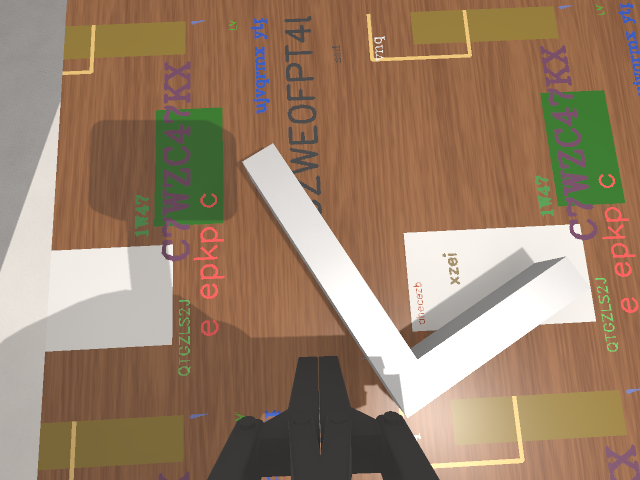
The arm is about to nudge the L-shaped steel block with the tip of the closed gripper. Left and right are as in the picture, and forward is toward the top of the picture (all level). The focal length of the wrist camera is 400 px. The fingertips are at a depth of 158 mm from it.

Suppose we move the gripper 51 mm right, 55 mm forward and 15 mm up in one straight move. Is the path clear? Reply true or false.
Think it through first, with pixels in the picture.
Path of the gripper's tip: (318, 370) to (451, 227)
Height above the table: 16 mm to 32 mm
After 10 mm, a finger hits the L-shaped steel block at (355, 337).
Answer: false
